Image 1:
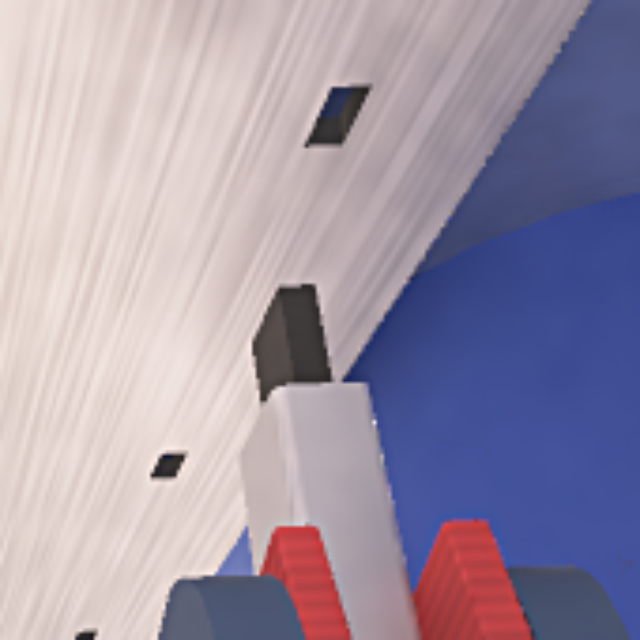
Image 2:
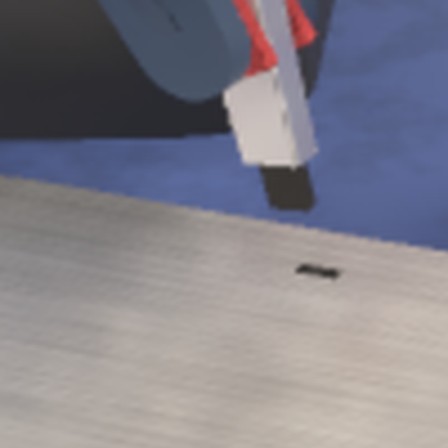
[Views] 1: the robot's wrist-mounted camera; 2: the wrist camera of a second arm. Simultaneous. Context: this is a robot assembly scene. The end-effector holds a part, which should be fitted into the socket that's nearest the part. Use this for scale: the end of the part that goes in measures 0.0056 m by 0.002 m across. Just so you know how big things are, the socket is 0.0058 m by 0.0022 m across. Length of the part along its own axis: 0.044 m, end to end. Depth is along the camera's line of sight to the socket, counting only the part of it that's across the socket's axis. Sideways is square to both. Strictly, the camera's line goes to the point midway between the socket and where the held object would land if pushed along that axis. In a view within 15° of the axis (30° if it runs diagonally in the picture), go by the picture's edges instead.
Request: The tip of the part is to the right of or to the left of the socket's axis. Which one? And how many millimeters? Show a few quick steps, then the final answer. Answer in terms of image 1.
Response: Tip at x=282, y=313, socket at x=337, y=116
Gap along the axis ≈ 11.3 mm
Pushed straight in, it lands at x=262, y=126
Its miss has a component of 76.0 px to the left
Scale that way ≈ 19.22 px/mm
Offset = 76.0 / 19.22 = 4.0 mm
=> 4.0 mm left

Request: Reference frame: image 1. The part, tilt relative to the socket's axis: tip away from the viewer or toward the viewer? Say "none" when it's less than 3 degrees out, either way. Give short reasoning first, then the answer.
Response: Tip at x=282, y=313
10 mm back along its center line: x=310, y=478
If it were straight, that would be at x=300, y=487
The difference has a component of 6.3 px toward the viewer
At about 6.5 px/mm, that's 6.3 / 6.5 = 1.0 mm
Its back end leans asin(1.0 / 10) = 6° that way, so its tip points away from the viewer
=> away

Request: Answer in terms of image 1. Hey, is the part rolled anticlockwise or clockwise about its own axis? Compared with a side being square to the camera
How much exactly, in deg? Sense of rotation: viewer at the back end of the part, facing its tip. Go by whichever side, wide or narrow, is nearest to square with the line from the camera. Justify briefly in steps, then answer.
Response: Across its tip, its midline runs from x=263, y=314 to x=300, y=312
Square to the camera, that would run from x=263, y=317 to x=300, y=309
So it's rolled about 20° clockwise
=> 20 degrees clockwise

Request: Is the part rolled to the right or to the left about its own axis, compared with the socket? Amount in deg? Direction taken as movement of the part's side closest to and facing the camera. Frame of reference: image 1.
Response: 2 degrees right

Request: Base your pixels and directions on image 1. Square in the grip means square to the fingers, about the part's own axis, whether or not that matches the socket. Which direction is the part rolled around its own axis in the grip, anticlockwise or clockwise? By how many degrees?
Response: 0 degrees

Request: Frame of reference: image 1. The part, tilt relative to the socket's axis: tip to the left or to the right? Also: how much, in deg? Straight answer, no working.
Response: 3 degrees left

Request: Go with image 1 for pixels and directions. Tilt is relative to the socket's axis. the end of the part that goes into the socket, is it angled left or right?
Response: left
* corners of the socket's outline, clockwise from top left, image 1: x=331, y=87, x=373, y=84, x=342, y=144, x=303, y=147
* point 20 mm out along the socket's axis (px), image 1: x=376, y=456
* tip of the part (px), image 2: x=293, y=207
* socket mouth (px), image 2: x=318, y=271
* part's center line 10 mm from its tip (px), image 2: x=274, y=131
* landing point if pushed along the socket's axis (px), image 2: x=307, y=287

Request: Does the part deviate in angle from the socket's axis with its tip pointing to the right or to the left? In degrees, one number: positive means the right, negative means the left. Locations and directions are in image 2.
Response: 5

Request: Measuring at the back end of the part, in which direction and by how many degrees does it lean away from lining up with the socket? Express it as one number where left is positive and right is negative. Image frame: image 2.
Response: +5°
